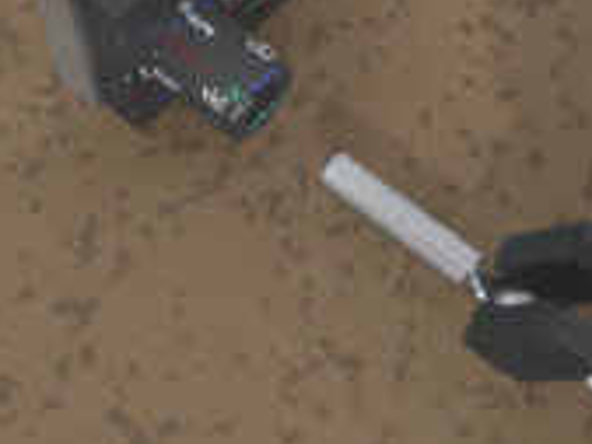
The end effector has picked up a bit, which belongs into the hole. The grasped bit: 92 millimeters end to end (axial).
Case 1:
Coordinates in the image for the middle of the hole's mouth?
(262, 104)
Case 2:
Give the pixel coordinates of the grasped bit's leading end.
(327, 167)
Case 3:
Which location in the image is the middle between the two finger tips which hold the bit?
(512, 309)
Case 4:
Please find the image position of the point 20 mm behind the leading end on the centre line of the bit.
(397, 218)
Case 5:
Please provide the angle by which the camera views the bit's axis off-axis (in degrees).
76°
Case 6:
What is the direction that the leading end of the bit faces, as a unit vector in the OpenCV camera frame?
[-0.78, -0.58, 0.24]
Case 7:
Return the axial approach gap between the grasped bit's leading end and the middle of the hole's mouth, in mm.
20.1 mm
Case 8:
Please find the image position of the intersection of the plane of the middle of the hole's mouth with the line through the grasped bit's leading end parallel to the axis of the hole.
(263, 115)
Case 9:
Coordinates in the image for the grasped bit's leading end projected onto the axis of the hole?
(328, 157)
